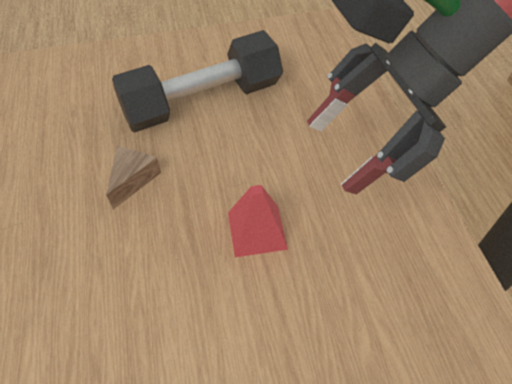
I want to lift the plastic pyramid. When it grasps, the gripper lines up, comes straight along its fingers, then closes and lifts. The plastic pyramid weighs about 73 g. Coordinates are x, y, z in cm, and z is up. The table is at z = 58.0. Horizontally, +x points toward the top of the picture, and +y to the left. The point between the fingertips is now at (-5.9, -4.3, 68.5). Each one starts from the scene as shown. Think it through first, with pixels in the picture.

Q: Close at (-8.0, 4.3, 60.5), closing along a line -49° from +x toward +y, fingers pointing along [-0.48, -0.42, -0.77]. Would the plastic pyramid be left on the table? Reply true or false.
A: Open fingertips: (204, 247) and (257, 208)
Their height above the table: 2.5 cm
Way in: a finger hits the plastic pyramid at (254, 195).
Answer: true

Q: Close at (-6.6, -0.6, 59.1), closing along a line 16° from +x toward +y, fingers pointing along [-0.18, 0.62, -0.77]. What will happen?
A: Open fingertips: (271, 197) and (292, 251)
Their height above the table: 1.1 cm
Way in: clear.
The fingers overlap it by 0.7 cm from their tips.
They meet a corner or a slope.
That's too steep for friction to hold.
Answer: It slips out as the fingers close.

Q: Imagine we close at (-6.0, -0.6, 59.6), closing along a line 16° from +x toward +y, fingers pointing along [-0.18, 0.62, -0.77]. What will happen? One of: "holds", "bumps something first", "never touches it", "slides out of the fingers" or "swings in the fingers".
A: Open fingertips: (272, 190) and (292, 243)
Their height above the table: 1.6 cm
Way in: clear.
The fingers overlap it by 0.2 cm from their tips.
They meet a corner or a slope.
That's too steep for friction to hold.
Answer: slides out of the fingers

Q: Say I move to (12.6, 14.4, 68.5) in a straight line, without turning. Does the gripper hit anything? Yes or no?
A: Path of the gripper's tip: (330, 156) to (140, 26)
Height above the table: 10.5 cm to 10.5 cm
Nothing is in the way.
Answer: No

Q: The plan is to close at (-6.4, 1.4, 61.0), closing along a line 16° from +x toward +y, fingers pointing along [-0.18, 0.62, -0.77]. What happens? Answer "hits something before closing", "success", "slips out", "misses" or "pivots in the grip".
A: Open fingertips: (252, 185) and (272, 239)
Their height above the table: 3.0 cm
Way in: clear.
The fingers overlap it by 2.0 cm from their tips.
Width at the pads: 3.7 cm
Once gripped, the pads press on it about 20° from head-on.
Weight: about 73 g
Center of mass: (257, 219)
The pads can hold that.
Answer: success
